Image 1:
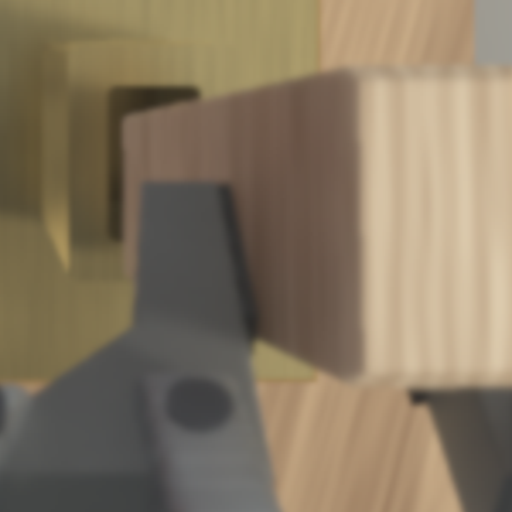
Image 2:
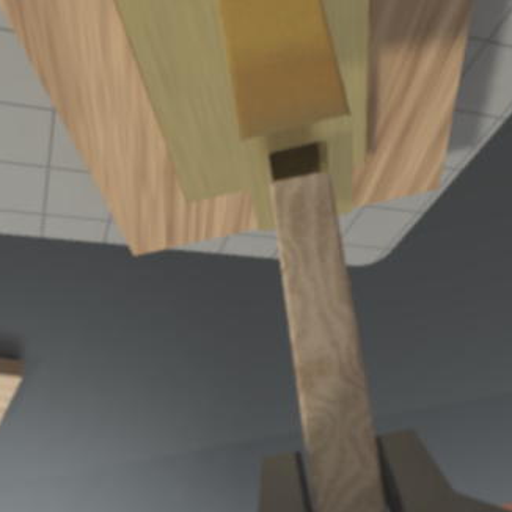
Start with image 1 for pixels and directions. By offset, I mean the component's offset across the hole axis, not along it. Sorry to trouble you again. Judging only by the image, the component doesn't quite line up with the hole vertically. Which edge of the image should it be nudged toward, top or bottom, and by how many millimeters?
Top, 3.3 mm
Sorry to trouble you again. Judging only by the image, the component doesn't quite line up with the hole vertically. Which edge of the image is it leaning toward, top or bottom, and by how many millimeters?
Bottom, 3.3 mm
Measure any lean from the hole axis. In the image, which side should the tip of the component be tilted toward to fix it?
Right
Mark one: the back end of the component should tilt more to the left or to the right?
left
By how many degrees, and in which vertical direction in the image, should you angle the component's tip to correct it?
6° up
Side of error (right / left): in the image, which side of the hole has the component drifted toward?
Right
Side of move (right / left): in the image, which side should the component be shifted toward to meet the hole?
Left
